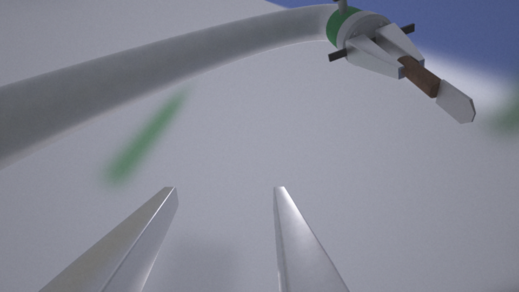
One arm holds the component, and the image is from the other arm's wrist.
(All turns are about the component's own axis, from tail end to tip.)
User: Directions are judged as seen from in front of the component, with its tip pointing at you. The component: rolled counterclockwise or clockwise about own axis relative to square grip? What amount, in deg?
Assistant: 5° clockwise
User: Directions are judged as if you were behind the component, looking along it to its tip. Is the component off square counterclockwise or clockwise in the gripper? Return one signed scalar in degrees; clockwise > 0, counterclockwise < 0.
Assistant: -5
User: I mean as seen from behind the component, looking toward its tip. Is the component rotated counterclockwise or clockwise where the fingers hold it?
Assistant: Counterclockwise
